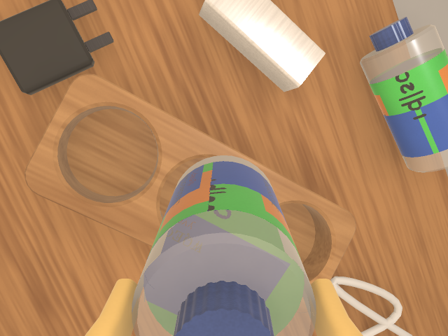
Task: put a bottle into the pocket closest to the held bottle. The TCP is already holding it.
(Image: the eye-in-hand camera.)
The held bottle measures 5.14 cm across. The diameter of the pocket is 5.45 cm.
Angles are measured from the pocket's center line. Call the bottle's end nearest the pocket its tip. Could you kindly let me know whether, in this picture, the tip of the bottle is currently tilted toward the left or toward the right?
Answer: The tip is tilted toward the right.
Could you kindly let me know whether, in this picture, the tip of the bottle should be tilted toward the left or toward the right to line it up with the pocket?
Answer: The tip should be tilted toward the left.
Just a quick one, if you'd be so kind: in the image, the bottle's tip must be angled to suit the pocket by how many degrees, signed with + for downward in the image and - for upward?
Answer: +10°
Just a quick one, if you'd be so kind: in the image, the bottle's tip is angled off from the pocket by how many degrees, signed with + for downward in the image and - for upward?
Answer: -10°
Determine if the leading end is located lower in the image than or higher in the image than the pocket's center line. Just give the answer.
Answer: higher
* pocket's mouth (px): x=206, y=203
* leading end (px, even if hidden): x=223, y=203
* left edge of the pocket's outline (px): x=159, y=205
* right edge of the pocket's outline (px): x=250, y=202
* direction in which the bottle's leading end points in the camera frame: [0.00, -0.26, 0.96]
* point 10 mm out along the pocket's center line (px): x=209, y=206
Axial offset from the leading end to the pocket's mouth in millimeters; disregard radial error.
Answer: Hard to tell from nearly end-on: probably 20 to 43 mm. A side view would help.
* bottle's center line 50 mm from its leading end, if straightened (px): x=249, y=227
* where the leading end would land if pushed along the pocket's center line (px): x=212, y=193
